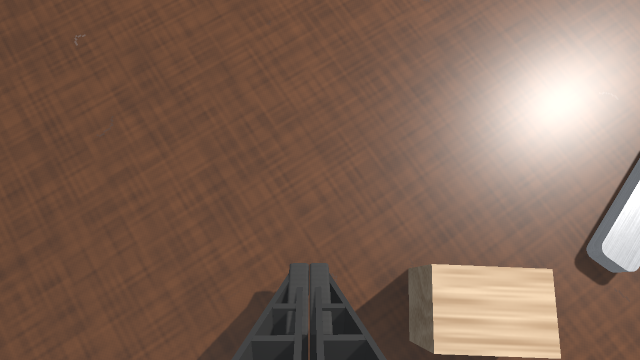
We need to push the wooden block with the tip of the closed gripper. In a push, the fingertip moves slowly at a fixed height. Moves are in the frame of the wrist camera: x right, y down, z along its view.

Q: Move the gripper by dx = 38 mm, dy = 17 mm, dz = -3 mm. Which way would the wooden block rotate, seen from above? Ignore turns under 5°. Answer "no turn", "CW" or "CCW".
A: CCW

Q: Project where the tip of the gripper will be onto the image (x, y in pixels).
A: (428, 334)

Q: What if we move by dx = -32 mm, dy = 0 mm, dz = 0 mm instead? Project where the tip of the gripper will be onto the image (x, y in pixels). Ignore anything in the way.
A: (210, 277)
